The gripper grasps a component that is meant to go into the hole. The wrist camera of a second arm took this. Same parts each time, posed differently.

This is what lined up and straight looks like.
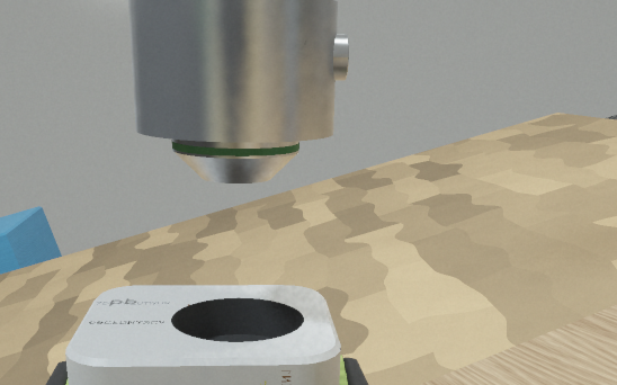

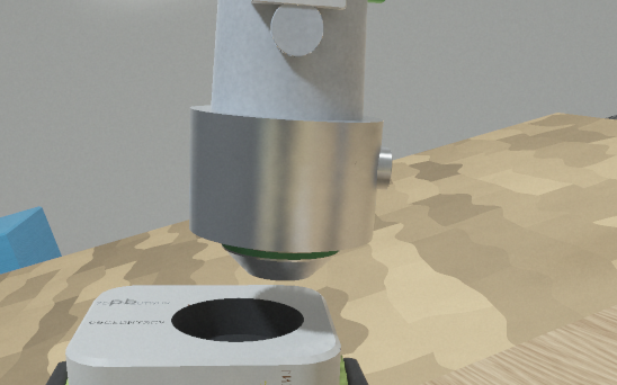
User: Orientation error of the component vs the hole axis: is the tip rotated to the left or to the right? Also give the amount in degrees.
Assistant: Left, 2 degrees
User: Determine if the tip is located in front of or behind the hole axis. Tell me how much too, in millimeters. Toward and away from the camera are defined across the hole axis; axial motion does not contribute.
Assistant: Behind, 2 mm
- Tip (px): x=279, y=272
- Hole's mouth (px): x=238, y=318
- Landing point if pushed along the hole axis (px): x=278, y=315

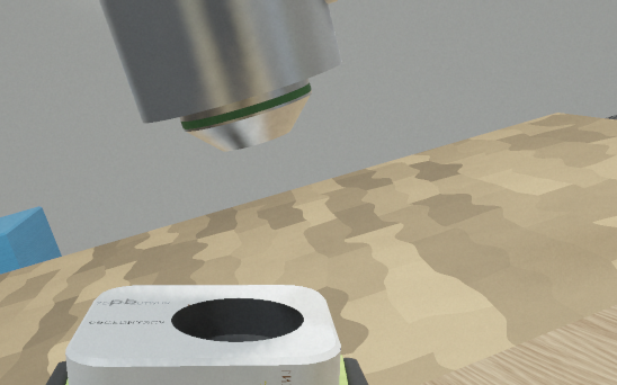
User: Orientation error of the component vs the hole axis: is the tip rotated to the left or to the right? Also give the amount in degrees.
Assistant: Right, 17 degrees
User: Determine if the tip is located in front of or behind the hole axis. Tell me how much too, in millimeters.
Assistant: In front, 4 mm
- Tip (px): x=256, y=139
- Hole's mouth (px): x=238, y=318
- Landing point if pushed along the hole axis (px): x=256, y=327

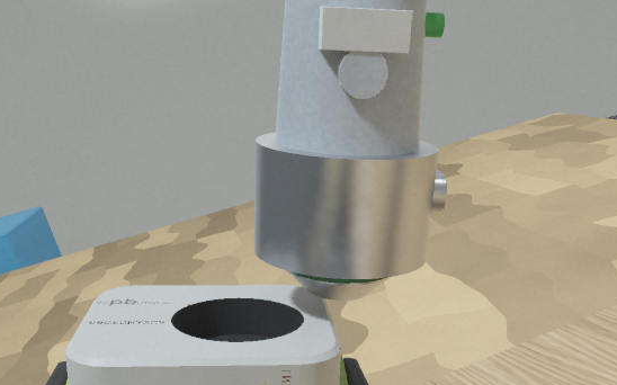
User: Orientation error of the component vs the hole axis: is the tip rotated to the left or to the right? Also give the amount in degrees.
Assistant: Left, 1 degree
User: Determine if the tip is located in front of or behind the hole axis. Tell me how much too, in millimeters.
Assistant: Behind, 8 mm
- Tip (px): x=337, y=289
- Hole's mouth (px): x=238, y=318
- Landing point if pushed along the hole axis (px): x=337, y=304

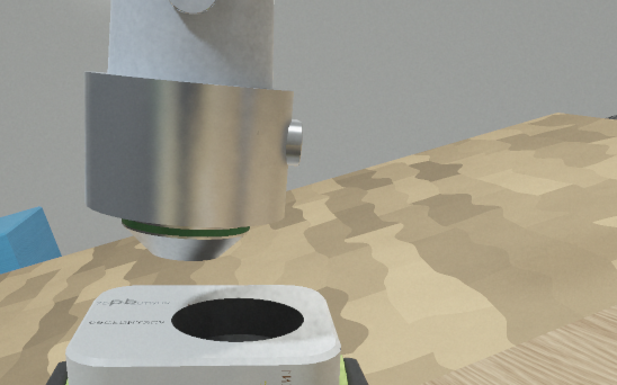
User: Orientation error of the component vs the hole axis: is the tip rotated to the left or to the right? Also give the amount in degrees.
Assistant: Left, 4 degrees
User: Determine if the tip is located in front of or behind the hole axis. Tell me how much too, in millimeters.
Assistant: In front, 3 mm
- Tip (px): x=185, y=252
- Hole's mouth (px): x=238, y=318
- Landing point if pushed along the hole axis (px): x=188, y=326

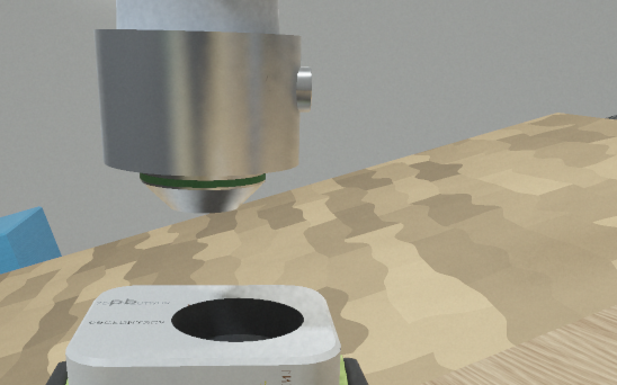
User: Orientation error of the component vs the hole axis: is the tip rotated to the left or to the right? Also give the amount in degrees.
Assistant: 0 degrees
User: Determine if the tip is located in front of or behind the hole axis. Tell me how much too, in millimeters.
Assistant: Behind, 1 mm
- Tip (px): x=204, y=206
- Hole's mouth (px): x=238, y=318
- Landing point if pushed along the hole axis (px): x=207, y=317

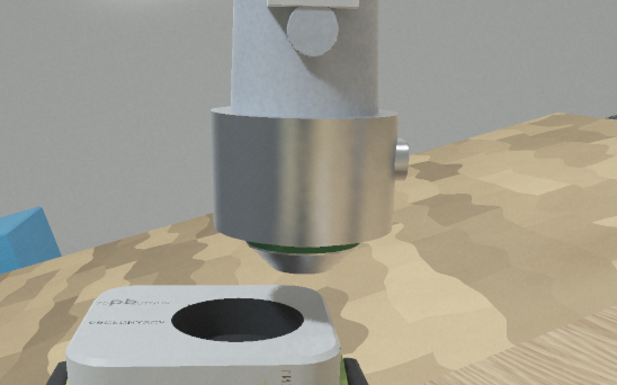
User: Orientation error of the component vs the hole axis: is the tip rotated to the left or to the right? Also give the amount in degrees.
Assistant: 0 degrees
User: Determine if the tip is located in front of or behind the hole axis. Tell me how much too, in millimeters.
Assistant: Behind, 5 mm
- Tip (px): x=302, y=265
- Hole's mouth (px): x=238, y=318
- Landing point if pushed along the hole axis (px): x=301, y=308
